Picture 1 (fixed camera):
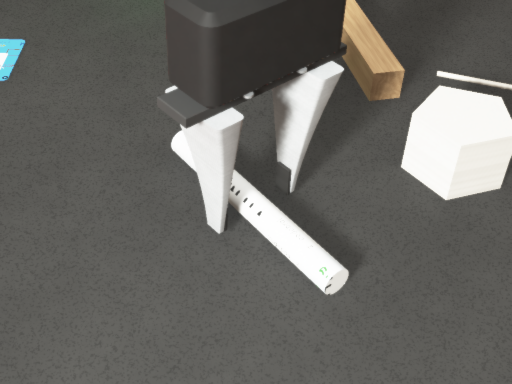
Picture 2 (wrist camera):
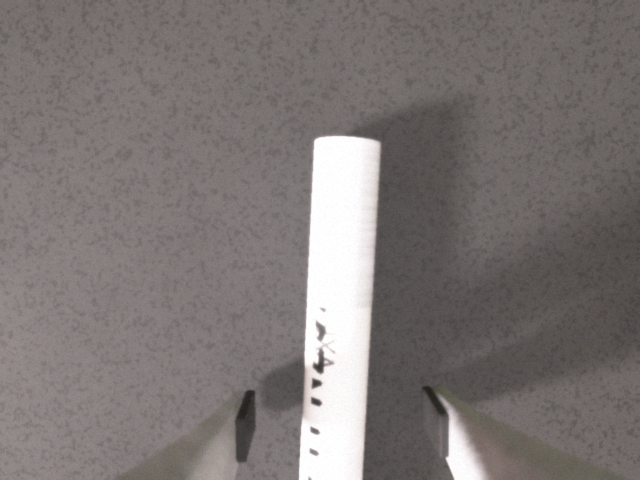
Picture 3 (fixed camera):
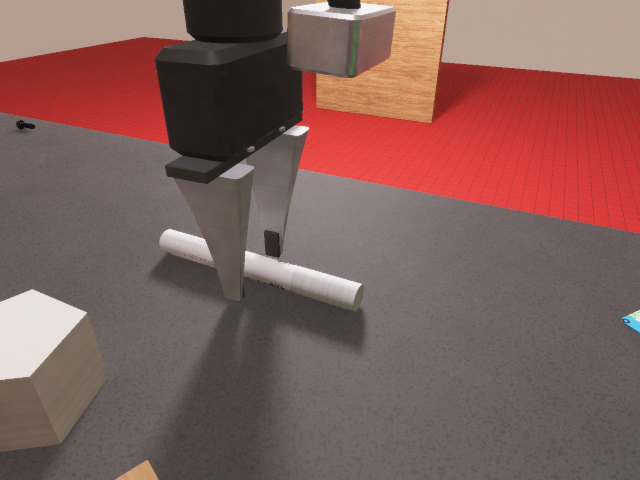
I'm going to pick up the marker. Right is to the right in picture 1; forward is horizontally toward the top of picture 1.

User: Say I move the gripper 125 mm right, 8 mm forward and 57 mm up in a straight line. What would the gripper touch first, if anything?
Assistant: The marker
